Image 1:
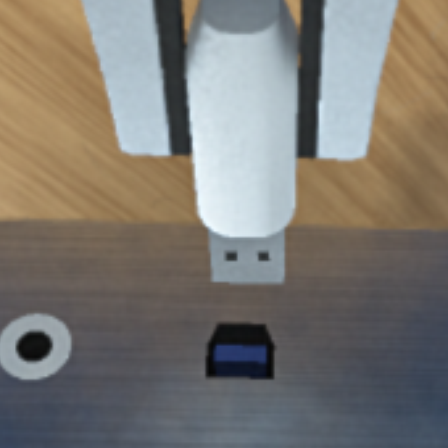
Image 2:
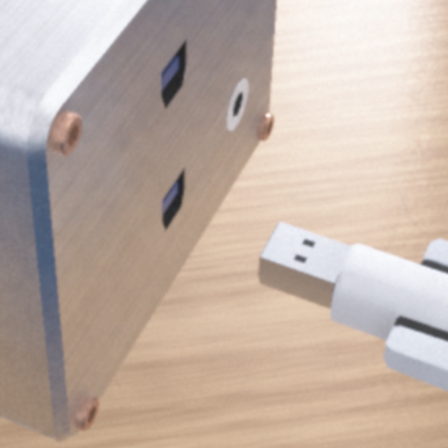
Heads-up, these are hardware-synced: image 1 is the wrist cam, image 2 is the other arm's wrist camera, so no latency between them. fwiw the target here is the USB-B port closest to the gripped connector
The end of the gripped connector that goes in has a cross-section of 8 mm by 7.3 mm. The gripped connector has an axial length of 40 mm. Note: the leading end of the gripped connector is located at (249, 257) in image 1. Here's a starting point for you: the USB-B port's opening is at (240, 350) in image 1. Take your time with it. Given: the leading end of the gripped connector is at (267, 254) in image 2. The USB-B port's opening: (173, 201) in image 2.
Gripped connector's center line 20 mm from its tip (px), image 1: (245, 145)
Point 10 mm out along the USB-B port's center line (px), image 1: (238, 310)
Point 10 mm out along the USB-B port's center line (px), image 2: (232, 221)
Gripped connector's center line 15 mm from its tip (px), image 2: (361, 288)
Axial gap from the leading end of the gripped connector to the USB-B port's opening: 16.3 mm
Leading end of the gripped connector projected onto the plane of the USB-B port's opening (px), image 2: (170, 222)
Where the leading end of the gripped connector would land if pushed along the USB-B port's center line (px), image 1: (251, 326)
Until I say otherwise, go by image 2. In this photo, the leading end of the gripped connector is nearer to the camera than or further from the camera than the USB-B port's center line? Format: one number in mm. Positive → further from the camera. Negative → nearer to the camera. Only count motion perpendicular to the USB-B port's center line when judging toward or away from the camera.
1.8
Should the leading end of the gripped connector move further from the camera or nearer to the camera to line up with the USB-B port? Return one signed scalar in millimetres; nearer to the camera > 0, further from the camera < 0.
1.8
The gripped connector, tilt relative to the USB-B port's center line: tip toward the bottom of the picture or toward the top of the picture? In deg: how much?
1° up
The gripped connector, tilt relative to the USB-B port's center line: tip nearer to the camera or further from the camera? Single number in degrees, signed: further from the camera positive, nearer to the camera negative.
-1
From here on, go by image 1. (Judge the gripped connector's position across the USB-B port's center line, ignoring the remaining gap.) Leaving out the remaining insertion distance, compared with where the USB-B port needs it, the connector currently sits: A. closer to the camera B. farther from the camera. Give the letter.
B
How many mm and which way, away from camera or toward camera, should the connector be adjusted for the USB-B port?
3.4 mm toward the camera.
